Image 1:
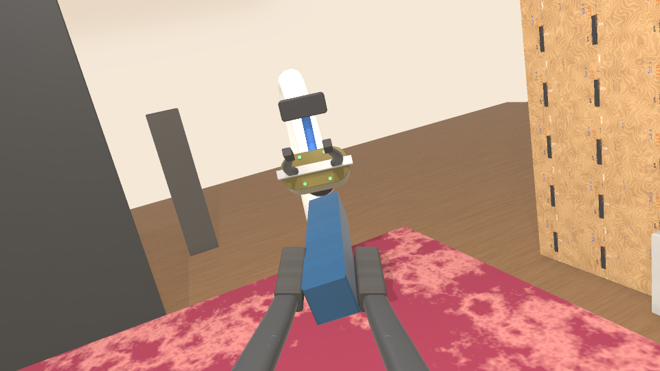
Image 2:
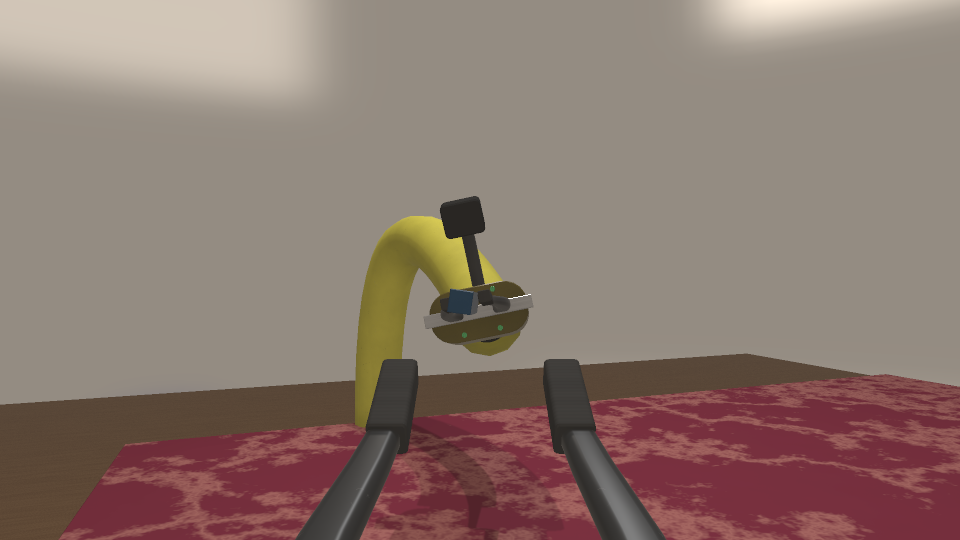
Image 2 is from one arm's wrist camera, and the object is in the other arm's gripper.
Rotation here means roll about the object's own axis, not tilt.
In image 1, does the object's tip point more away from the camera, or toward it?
away
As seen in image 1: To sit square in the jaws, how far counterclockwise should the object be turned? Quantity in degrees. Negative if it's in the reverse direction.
-20
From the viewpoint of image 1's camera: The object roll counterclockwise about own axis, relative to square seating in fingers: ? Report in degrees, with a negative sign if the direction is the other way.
20
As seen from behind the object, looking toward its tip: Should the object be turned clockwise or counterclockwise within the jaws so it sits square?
clockwise
